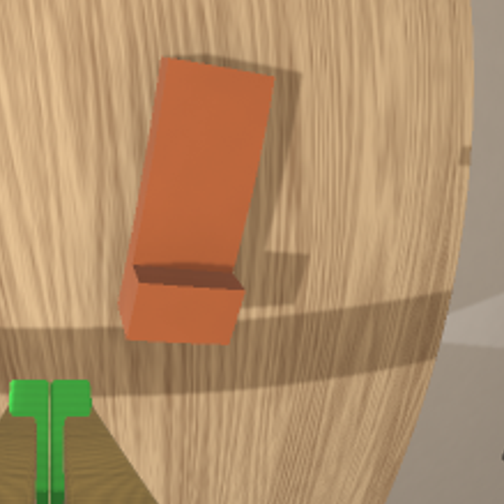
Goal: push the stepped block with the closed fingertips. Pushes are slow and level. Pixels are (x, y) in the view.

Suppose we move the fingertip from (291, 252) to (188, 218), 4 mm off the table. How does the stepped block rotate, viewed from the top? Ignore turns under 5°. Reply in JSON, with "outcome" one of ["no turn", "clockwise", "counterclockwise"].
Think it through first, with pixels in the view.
In the view, it goes mostly left.
The center of mass is at (191, 223). Projected to the push's height, it's at (188, 218).
The push's line passes through the center of mass.
Pushing left, through the center of mass, slides it with almost no turn.
Answer: {"outcome": "no turn"}
